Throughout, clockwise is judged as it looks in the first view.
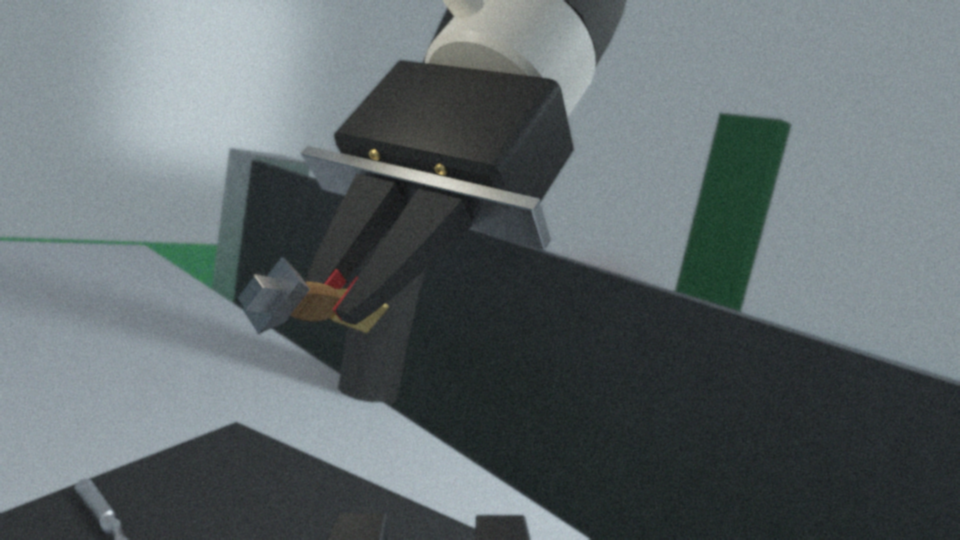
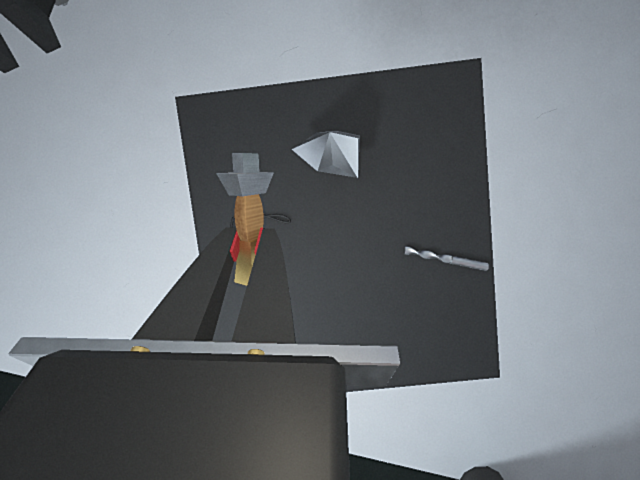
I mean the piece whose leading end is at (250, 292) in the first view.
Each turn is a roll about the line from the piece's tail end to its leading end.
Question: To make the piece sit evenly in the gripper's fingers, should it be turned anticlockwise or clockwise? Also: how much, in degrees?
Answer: 27° anticlockwise

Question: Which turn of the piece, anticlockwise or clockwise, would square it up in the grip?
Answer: anticlockwise
